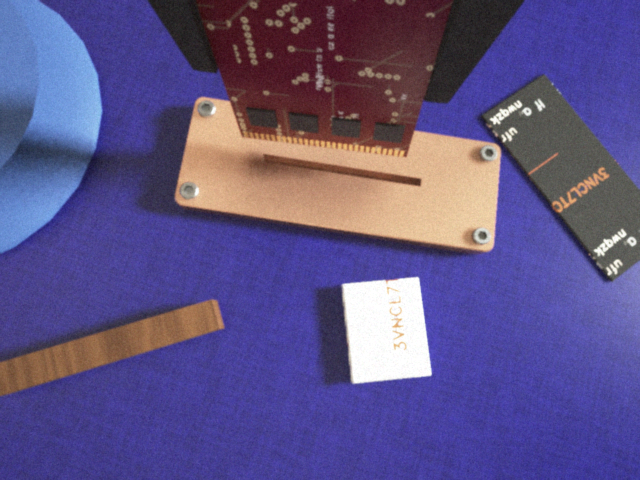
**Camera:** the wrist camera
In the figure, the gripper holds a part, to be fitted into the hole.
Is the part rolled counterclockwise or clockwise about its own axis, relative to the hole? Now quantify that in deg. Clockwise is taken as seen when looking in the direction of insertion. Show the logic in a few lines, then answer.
Across its lower end, its midline runs from (245, 136) to (404, 155)
Matched to the hole, that would run from (244, 136) to (404, 154)
So it's rolled about 1° clockwise
So: clockwise, 1°
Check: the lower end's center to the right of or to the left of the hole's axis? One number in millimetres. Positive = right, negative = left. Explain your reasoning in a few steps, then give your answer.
Lower end at (323, 145), hole at (342, 170)
Gap along the axis ≈ 10.3 mm
Pushed straight in, it lands at (321, 156)
Its miss has a component of 22.6 px left
Scale that way ≈ 2.61 px/mm
Offset = 22.6 / 2.61 = 8.7 mm
So: -8.7
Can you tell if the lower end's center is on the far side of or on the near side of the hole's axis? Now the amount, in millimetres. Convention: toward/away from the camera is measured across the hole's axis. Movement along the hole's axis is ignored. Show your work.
Lower end at (323, 145), hole at (342, 170)
Gap along the axis ≈ 10.3 mm
Pushed straight in, it lands at (321, 156)
Its miss has a component of 9.7 px to the far side
Scale that way ≈ 2.48 px/mm
Offset = 9.7 / 2.48 = 3.9 mm
So: far side, 3.9 mm
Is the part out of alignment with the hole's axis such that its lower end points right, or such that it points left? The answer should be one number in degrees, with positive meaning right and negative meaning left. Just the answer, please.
6
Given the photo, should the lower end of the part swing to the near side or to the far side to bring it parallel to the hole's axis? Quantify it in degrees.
far side, 9°
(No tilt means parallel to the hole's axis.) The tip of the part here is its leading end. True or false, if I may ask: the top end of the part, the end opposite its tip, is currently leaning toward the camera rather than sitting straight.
False
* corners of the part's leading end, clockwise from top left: (245, 134), (404, 153), (403, 157), (244, 137)
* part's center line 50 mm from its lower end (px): (319, 37)
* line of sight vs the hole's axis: 20°
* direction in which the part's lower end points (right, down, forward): [0.03, 0.35, 0.94]
